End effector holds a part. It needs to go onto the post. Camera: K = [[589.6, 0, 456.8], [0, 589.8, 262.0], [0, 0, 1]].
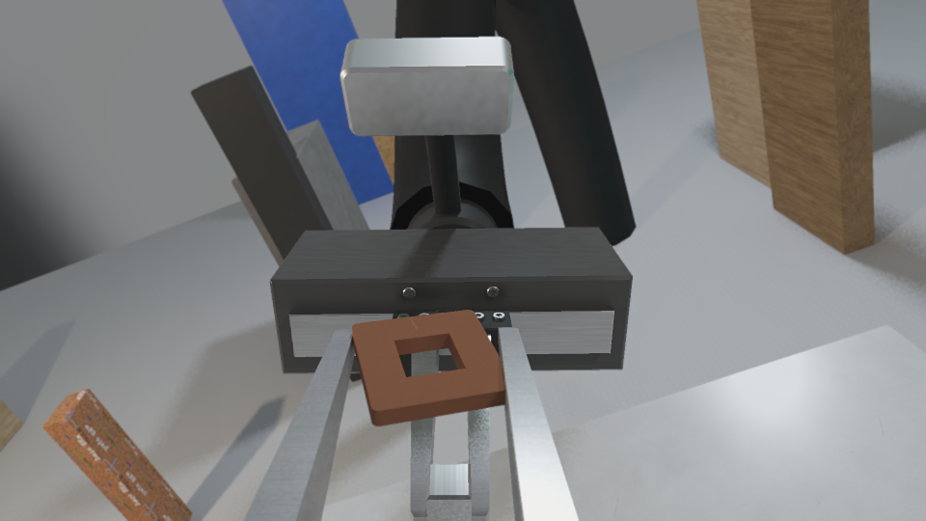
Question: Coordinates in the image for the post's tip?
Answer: (449, 479)

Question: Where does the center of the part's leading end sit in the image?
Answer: (428, 369)

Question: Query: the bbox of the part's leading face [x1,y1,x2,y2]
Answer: [351, 323, 515, 428]

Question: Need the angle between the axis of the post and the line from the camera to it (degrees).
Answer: 41°

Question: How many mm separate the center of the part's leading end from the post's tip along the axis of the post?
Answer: 29 mm

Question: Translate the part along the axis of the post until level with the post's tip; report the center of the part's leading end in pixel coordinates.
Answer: (432, 459)

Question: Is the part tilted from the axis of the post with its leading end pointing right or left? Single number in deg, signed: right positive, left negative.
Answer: -4

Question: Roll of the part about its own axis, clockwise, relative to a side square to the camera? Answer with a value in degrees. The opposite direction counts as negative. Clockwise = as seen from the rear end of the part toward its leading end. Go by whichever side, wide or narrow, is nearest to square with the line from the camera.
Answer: -16

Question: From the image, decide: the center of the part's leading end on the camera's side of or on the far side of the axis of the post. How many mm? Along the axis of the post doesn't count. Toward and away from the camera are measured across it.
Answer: Far side, 6 mm

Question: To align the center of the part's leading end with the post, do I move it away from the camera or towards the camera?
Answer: Towards

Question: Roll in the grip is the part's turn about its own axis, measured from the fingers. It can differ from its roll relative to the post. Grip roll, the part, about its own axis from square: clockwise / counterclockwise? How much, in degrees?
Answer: Counterclockwise, 16°

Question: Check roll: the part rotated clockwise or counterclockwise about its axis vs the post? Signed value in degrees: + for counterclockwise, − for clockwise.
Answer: 16

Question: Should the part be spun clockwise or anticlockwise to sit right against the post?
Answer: clockwise

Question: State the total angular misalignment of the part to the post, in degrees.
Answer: 4°
